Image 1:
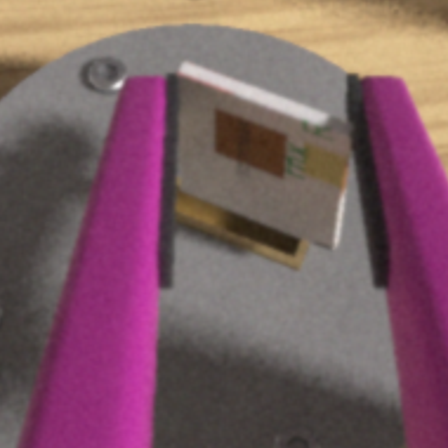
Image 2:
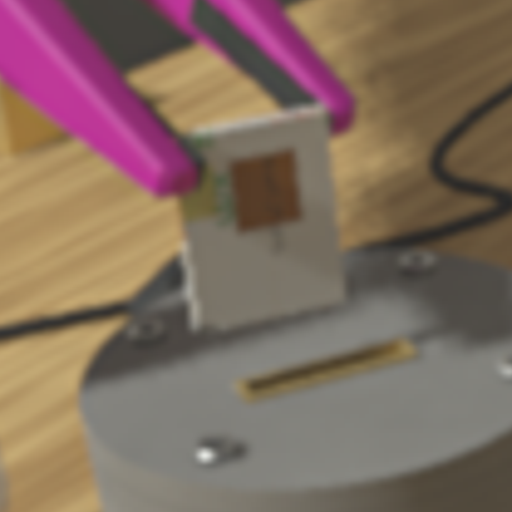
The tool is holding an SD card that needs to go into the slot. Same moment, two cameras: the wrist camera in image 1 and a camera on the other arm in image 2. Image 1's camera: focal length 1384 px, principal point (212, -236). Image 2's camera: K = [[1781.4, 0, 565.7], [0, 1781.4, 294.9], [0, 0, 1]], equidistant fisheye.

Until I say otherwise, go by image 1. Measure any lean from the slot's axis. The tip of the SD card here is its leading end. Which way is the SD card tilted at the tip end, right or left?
Right
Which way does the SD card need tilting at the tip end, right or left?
Left
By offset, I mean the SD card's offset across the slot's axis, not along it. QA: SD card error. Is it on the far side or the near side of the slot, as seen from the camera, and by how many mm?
Near side, 4 mm
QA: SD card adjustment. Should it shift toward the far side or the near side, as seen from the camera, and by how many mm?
Far side, 4 mm
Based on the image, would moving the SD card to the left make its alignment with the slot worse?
No
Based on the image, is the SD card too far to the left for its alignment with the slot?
No
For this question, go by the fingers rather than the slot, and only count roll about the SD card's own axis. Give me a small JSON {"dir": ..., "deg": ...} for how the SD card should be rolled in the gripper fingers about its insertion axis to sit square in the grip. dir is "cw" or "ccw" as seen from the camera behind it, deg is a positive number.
{"dir": "ccw", "deg": 23}
